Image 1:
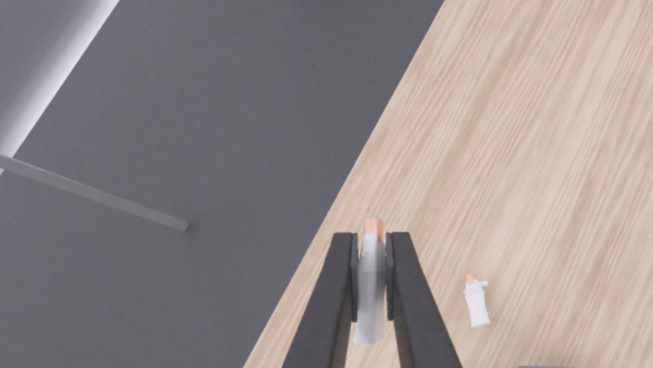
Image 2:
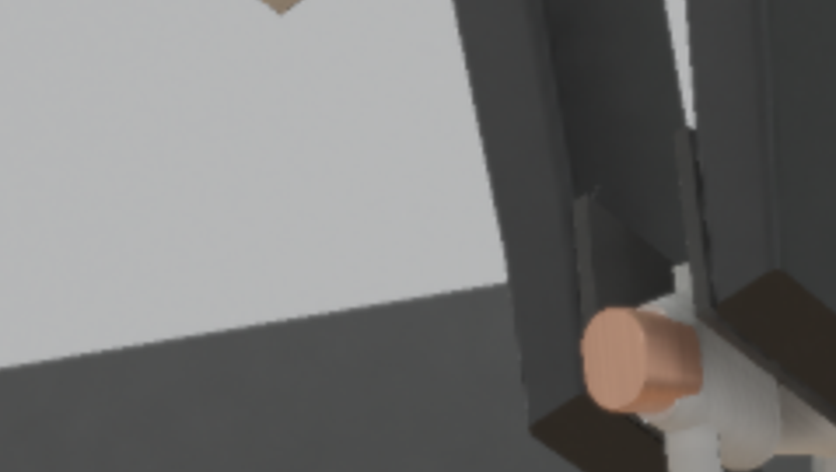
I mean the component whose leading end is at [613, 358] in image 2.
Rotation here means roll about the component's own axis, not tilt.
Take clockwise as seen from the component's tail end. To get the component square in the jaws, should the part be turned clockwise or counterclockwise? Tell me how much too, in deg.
clockwise, 20°

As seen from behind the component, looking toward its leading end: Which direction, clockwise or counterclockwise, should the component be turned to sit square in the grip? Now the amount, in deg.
clockwise, 20°

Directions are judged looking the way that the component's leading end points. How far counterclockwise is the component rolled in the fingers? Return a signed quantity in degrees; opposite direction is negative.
20
